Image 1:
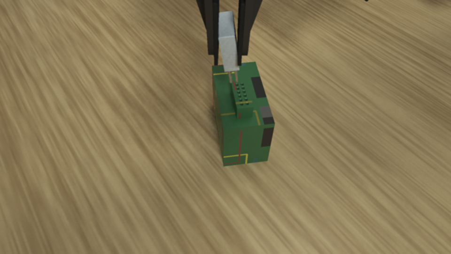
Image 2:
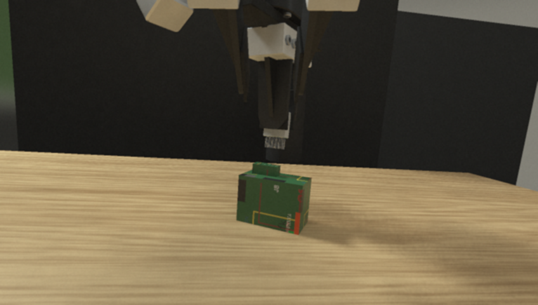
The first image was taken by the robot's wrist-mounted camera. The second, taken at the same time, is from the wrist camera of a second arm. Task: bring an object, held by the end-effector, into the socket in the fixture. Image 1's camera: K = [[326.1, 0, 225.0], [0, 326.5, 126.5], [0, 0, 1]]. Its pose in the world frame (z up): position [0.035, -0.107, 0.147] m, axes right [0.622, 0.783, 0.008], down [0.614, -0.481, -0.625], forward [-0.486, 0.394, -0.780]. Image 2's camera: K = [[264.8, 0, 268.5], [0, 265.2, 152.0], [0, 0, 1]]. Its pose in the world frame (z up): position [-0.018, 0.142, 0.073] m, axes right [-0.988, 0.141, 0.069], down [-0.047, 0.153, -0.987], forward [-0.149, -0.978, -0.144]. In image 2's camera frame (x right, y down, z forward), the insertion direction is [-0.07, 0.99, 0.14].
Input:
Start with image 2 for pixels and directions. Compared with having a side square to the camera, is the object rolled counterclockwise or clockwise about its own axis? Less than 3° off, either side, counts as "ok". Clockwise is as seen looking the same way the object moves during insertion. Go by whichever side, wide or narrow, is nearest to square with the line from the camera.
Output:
clockwise
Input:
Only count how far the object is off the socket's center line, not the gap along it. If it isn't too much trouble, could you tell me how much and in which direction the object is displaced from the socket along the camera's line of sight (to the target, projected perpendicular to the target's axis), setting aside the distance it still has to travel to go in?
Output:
2.3 mm away from the camera
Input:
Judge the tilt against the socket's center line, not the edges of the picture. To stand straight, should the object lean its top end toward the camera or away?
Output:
toward
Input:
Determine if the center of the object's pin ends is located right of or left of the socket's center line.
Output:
right
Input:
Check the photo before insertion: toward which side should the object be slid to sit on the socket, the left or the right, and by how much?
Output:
The left, 4.4 mm
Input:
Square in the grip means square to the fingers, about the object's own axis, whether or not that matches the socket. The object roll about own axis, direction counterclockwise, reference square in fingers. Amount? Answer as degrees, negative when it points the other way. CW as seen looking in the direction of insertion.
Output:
2.6
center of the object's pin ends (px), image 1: (233, 71)
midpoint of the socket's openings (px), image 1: (241, 93)
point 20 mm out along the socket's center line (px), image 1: (244, 60)
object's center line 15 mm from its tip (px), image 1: (229, 44)
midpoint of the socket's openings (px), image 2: (266, 164)
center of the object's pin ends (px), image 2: (274, 148)
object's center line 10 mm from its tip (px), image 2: (275, 133)
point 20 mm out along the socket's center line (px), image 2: (268, 135)
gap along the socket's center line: 11.2 mm
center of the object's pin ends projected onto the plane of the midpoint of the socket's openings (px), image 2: (273, 164)
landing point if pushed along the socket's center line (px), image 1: (232, 89)
